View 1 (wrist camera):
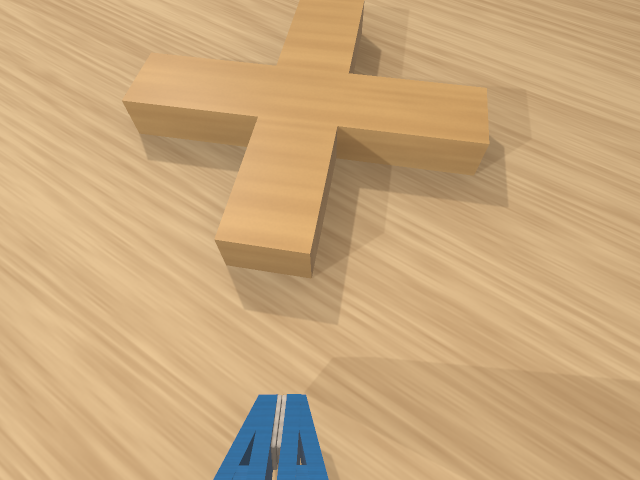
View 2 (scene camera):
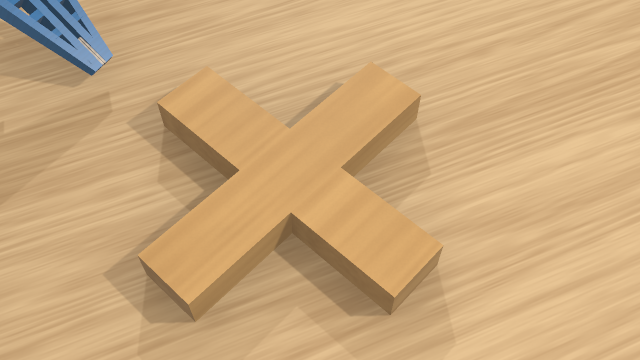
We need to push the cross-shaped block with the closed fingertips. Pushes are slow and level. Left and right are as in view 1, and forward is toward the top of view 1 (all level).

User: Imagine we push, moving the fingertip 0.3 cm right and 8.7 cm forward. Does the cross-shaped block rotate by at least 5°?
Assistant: No

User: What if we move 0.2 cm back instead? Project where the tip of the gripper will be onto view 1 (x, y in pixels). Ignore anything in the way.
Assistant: [281, 413]

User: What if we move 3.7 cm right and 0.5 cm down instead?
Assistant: [430, 408]

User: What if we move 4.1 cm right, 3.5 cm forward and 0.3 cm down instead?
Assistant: [428, 279]

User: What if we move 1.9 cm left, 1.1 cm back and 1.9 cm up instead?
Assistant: [171, 453]

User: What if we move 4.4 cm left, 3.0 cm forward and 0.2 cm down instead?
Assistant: [133, 295]

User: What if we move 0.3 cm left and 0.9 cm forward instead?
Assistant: [272, 368]
